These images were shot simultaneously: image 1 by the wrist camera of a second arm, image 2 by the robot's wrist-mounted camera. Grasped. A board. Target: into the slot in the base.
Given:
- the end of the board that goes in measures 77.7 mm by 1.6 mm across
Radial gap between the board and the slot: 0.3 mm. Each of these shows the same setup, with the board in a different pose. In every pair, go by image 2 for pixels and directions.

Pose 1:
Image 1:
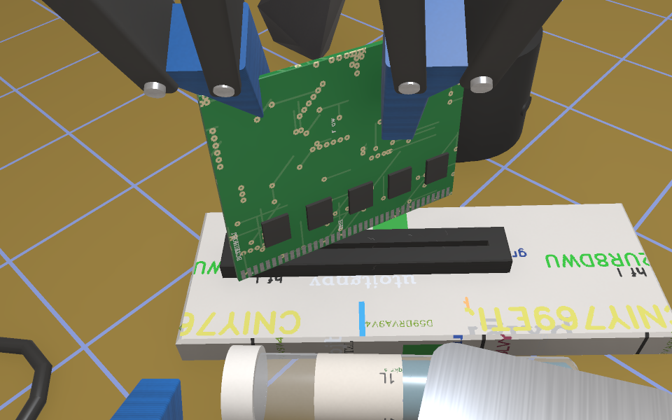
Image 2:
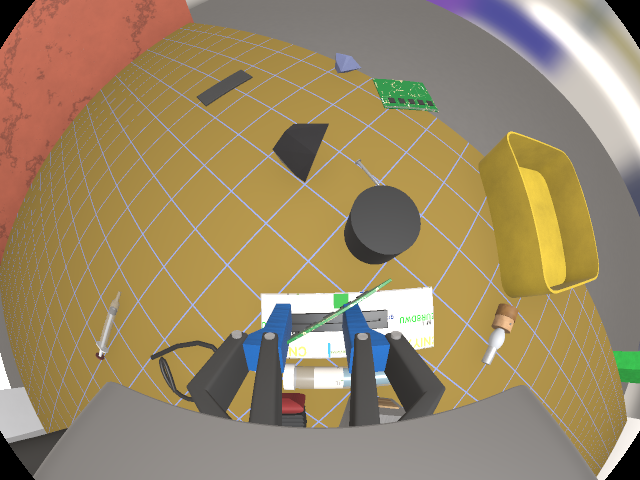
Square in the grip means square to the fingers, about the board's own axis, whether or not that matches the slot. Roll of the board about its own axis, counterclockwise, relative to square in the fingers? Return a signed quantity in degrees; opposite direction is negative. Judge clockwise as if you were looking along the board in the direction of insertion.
31

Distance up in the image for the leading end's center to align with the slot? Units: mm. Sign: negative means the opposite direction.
-3.3

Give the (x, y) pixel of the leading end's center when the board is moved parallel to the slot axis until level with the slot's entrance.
[325, 318]

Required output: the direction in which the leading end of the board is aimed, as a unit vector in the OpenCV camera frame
[0.00, 0.32, 0.95]

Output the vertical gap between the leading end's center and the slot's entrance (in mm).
1.9 mm

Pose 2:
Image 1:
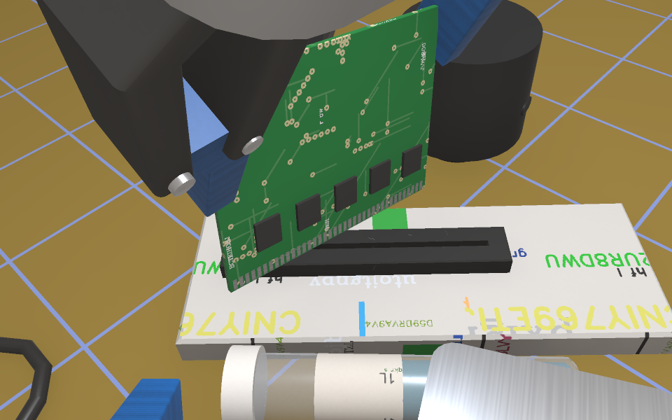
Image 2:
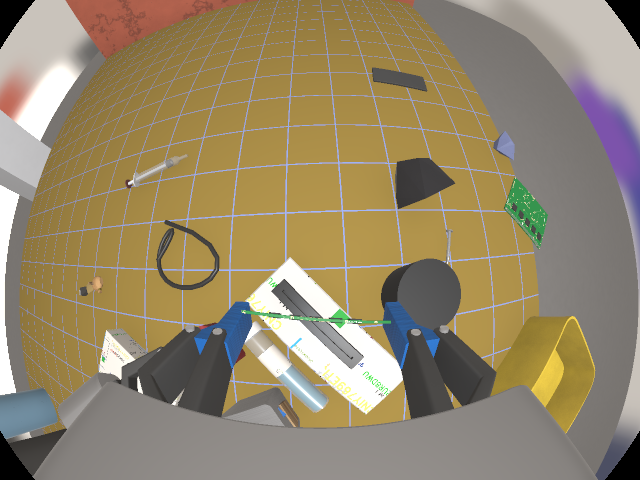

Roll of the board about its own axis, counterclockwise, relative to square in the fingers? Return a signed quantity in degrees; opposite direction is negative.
-4

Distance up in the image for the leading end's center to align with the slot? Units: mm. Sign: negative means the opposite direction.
-6.4

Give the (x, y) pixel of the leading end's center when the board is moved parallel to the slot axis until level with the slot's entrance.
[310, 317]

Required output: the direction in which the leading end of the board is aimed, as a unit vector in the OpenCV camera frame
[-0.12, 0.32, 0.94]

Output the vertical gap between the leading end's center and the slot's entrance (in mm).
5.2 mm

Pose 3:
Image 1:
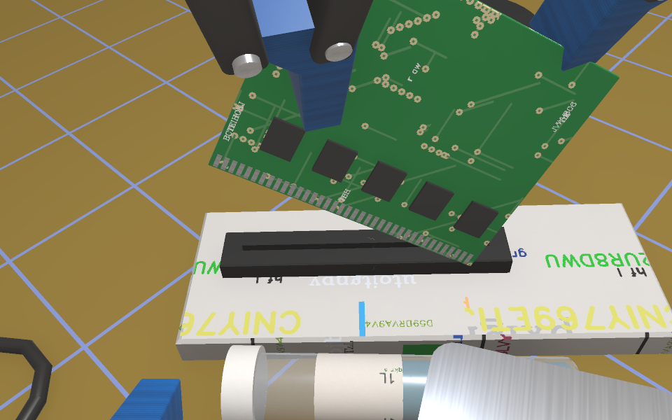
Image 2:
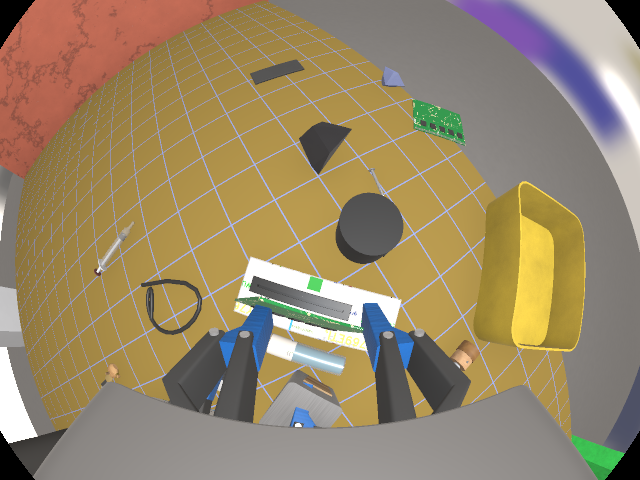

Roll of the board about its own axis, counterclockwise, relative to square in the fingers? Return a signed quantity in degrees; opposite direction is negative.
-15

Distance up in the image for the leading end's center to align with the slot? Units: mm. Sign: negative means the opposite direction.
12.8

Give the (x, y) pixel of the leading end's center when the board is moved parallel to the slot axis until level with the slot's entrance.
[289, 313]

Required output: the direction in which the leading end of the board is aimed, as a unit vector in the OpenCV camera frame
[-0.51, 0.25, 0.82]

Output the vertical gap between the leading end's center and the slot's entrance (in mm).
28.1 mm

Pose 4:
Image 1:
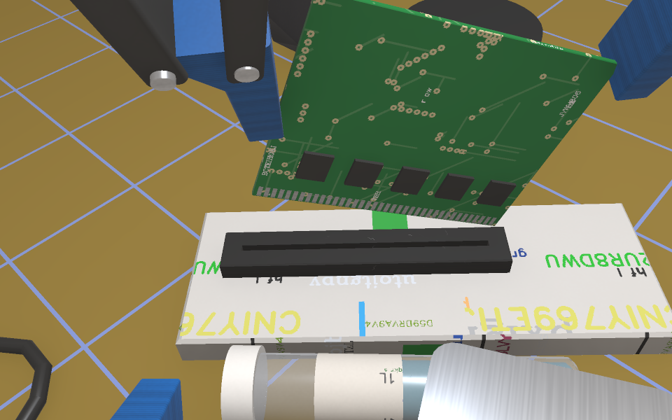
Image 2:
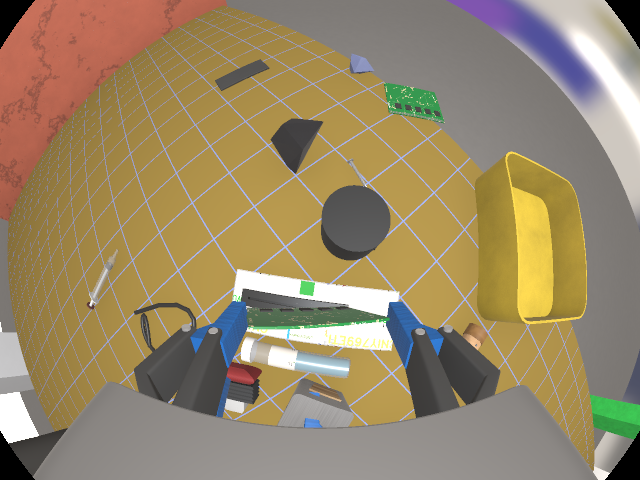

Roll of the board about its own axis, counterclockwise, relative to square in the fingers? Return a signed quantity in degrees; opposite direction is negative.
-1

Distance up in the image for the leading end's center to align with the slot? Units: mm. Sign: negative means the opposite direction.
1.0

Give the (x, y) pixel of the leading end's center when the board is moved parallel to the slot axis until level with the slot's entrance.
[299, 307]

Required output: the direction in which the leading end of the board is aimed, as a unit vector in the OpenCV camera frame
[-0.34, 0.14, 0.93]

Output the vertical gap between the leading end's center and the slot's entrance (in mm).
16.1 mm
